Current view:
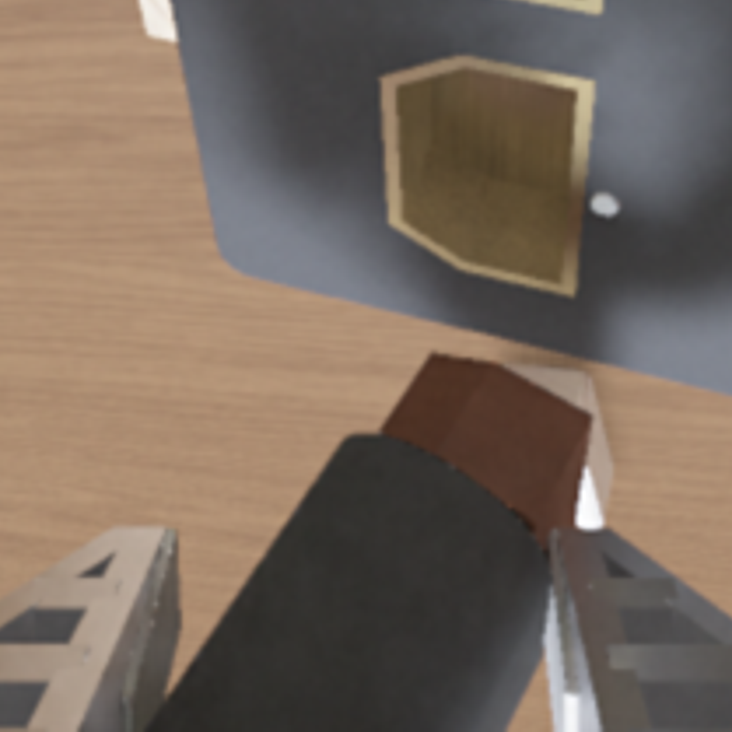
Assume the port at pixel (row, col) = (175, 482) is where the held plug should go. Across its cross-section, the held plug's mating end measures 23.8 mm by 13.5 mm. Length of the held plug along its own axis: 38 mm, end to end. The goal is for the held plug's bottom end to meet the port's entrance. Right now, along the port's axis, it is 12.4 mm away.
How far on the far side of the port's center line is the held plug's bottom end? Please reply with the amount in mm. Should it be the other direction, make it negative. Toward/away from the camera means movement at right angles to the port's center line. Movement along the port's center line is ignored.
16.0

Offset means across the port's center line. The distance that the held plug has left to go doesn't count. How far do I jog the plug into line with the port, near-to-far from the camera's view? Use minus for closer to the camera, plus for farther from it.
-16.0 mm

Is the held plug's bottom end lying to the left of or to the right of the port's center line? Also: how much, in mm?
7.5 mm right

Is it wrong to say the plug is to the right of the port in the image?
No

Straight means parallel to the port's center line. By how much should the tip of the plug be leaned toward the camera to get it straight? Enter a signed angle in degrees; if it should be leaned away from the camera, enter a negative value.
-3°

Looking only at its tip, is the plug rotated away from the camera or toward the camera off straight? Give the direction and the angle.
Toward the camera, 3°

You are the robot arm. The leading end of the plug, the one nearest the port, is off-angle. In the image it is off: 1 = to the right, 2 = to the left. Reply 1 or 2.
1

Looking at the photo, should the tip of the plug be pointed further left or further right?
It should be pointed further left.

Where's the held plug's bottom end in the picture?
(506, 446)

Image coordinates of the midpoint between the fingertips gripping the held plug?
(362, 577)

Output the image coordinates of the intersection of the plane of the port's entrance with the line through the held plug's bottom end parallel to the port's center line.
(540, 313)

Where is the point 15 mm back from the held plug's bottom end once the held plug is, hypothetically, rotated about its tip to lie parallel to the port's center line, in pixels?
(456, 641)

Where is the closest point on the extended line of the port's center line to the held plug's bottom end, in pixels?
(440, 308)
